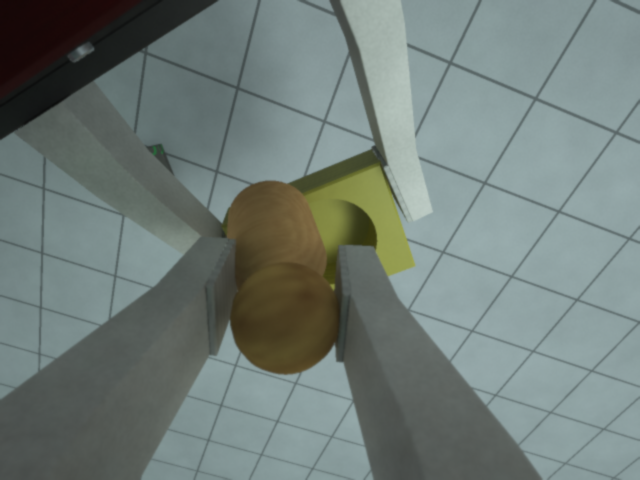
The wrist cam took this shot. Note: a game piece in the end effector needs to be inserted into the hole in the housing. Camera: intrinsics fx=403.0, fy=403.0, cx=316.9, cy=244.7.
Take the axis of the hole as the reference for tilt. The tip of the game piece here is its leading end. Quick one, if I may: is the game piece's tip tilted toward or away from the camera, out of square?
Toward
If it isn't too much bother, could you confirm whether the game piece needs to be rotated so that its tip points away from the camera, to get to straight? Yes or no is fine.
Yes
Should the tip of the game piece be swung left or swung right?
It should be swung right.
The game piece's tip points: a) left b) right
a
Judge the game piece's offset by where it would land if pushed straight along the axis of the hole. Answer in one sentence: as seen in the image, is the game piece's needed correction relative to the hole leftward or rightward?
Its needed correction is rightward.
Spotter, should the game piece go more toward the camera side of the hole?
No
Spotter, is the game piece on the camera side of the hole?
Yes
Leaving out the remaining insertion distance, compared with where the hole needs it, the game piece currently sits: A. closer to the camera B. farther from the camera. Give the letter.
A
